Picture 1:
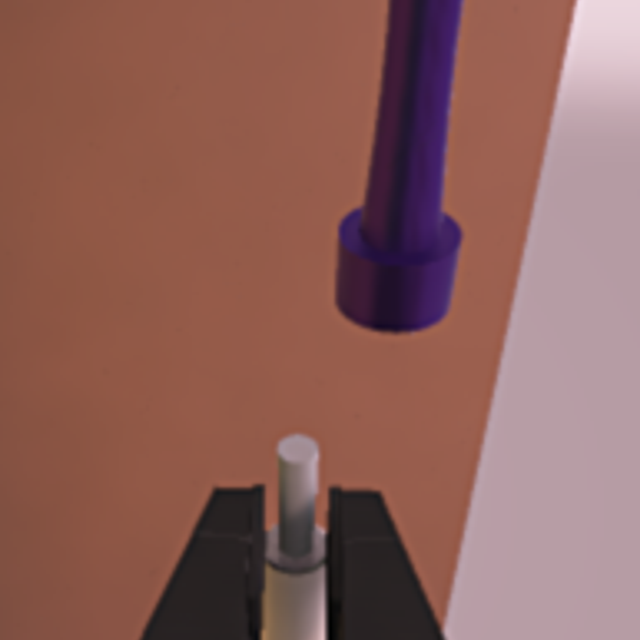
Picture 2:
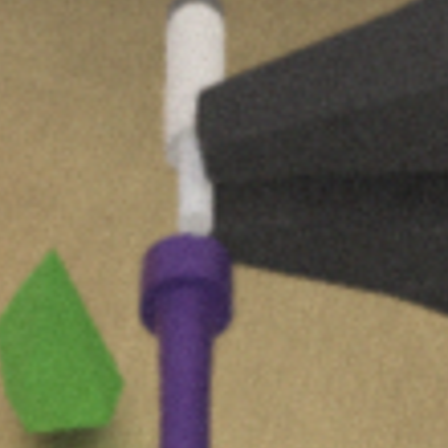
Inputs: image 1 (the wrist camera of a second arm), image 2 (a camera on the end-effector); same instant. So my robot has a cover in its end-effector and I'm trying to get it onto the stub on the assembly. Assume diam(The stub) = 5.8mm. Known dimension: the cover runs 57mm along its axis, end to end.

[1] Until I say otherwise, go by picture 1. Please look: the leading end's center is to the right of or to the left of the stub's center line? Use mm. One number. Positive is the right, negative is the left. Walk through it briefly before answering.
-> Leading end at (391,300), stub at (297,448)
Gap along the axis ≈ 24.7 mm
Pushed straight on, it lands at (375,443)
Its miss has a component of 77.5 px to the right
Scale that way ≈ 6.89 px/mm
Offset = 77.5 / 6.89 = 11.2 mm
=> 11.2

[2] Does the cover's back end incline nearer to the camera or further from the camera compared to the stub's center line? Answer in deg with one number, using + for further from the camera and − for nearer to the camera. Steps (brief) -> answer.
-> Leading end at (391,300)
30 mm back along its center line: (420,46)
If it were straight, that would be at (420,46)
The difference has a component of 0.0 px further from the camera
At about 3.9 px/mm, that's 0.0 / 3.9 = 0.0 mm
Its back end leans asin(0.0 / 30) = 0° that way
=> 0

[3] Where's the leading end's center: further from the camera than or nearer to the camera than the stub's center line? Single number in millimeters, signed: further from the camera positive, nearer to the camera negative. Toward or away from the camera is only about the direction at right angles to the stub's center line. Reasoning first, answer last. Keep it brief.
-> Picture 1: leading end at (391,300), stub at (297,448)
Picture 2: leading end at (186,269), stub at (194,225)
Let g be the gap along the axis, d the offset away from picture 1's camera, and s the offset to the right in picture 1
s ≈ 11.2 mm
In picture 1 it looks 18.7 mm out along the axis: 0.72 g + 0.69 d - 0.04 s = 18.7
In picture 2 it looks -1.2 mm across the axis (right is positive): -1.0 d + 0.07 s = -1.2
Solving: g = 24.7 mm, d = 2.0 mm
=> 2.0

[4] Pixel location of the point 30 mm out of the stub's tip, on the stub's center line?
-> (301,268)

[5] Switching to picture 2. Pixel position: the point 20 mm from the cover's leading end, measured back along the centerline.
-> (185,362)

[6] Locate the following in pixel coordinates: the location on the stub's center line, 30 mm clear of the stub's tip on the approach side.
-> (194,346)

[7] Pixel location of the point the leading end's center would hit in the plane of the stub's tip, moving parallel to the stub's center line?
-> (187,170)
